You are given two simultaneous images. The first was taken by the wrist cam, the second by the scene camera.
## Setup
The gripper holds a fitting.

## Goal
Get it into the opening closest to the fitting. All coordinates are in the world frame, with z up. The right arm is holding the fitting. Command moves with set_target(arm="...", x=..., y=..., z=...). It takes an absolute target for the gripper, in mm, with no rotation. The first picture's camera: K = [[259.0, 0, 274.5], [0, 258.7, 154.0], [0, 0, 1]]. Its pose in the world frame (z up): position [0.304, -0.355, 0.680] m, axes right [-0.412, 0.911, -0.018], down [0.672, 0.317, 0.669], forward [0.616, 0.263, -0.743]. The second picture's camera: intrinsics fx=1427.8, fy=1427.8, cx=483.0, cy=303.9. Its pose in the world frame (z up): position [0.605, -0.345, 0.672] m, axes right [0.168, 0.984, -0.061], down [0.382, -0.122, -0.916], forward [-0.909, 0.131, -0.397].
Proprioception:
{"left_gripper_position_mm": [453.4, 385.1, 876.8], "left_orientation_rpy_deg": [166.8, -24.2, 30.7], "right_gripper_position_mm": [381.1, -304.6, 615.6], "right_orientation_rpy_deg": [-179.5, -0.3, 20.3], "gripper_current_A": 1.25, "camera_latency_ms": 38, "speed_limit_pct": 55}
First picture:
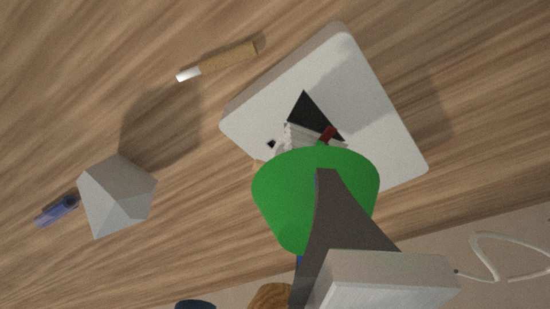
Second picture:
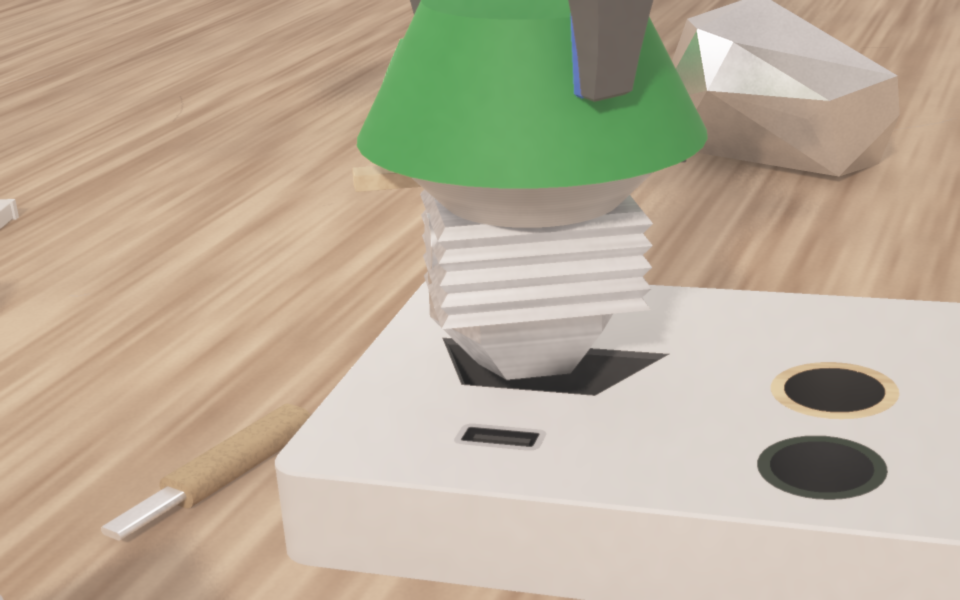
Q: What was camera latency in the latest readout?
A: 38 ms
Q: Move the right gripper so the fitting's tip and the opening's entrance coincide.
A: set_target(arm="right", x=376.6, y=-302.6, z=613.3)
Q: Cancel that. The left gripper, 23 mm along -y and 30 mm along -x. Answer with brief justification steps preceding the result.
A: Now at [453.4, 385.1, 876.8]
Move by [-30.0, -23.0, 0.0]
x: 453.4 - 30.0 = 423.4
y: 385.1 - 23.0 = 362.1
z: 876.8 + 0.0 = 876.8
Answer: set_target(arm="left", x=423.4, y=362.1, z=876.8)
